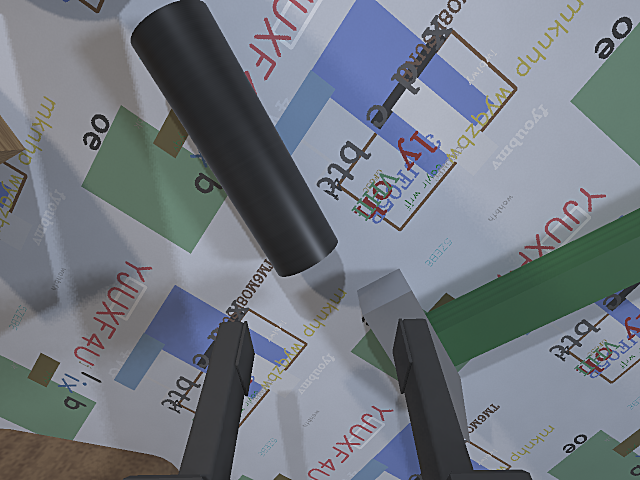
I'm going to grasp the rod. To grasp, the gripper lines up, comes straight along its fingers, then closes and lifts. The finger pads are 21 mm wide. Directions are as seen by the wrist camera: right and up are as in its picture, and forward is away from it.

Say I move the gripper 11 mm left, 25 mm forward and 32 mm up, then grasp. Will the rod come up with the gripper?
No
